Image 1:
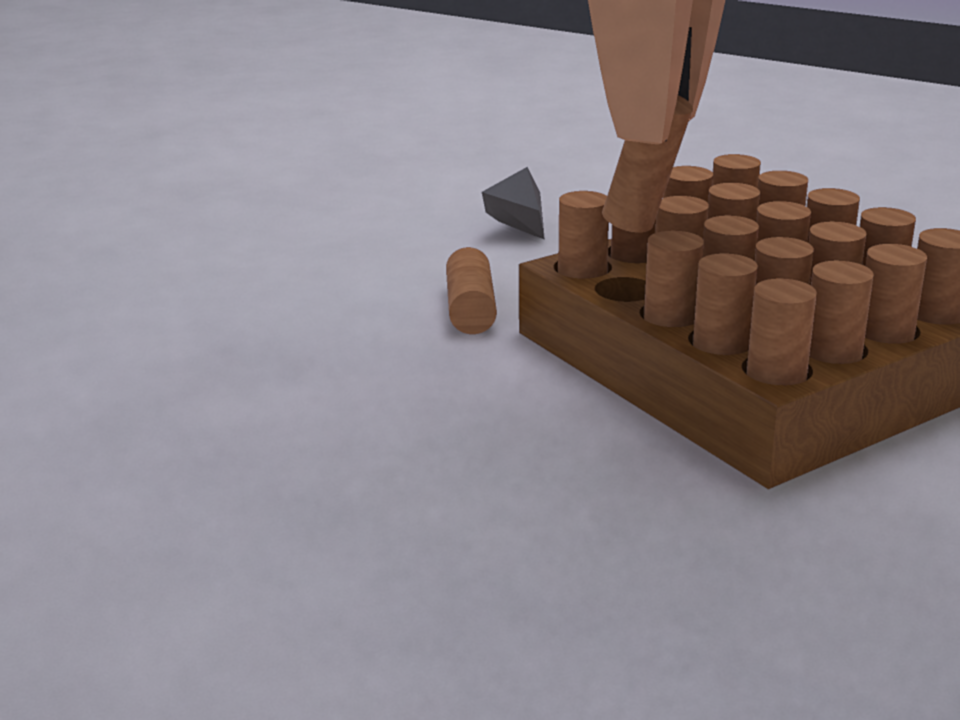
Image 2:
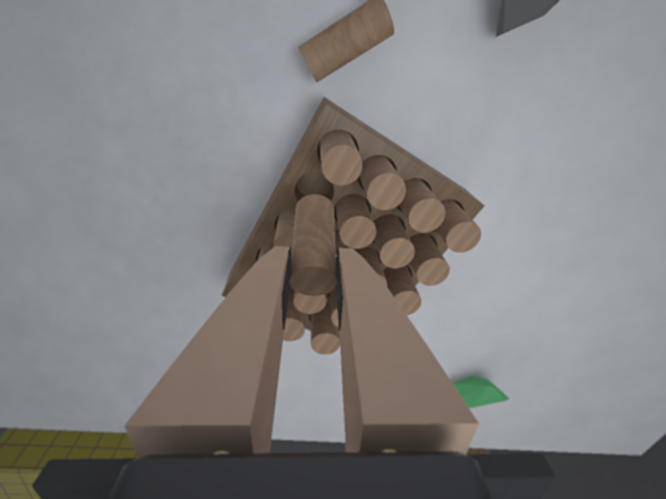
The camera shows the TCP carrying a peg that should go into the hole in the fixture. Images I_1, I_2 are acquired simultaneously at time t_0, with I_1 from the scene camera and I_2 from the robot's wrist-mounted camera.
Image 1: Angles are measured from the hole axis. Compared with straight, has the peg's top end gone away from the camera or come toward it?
Toward
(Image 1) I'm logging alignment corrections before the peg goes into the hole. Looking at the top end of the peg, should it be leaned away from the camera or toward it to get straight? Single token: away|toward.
away
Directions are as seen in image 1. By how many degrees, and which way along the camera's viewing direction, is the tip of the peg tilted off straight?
6.8° away from the camera
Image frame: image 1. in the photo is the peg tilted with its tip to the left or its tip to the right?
left
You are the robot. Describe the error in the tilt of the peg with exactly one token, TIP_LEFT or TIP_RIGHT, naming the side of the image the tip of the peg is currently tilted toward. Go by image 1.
TIP_LEFT
